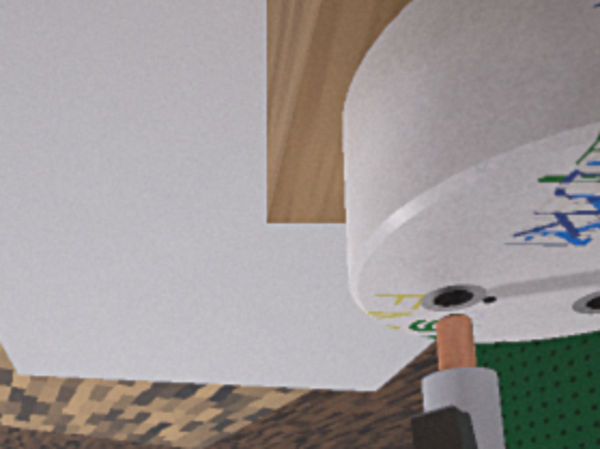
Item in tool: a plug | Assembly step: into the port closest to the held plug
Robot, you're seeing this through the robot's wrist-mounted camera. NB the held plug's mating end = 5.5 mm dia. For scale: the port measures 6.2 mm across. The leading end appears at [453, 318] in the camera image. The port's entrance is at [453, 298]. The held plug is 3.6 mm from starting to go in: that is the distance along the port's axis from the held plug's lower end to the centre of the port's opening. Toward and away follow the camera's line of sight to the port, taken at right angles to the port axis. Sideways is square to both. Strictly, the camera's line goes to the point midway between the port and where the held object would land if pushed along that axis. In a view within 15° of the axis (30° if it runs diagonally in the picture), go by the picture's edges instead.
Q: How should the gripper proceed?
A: It's lined up and straight, so slide it straight in.

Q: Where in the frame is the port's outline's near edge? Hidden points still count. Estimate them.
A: [452, 290]

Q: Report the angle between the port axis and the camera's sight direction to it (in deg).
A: 65 degrees

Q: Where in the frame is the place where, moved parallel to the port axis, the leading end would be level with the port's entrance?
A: [451, 298]

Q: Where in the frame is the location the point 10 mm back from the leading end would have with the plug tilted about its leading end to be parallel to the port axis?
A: [457, 373]
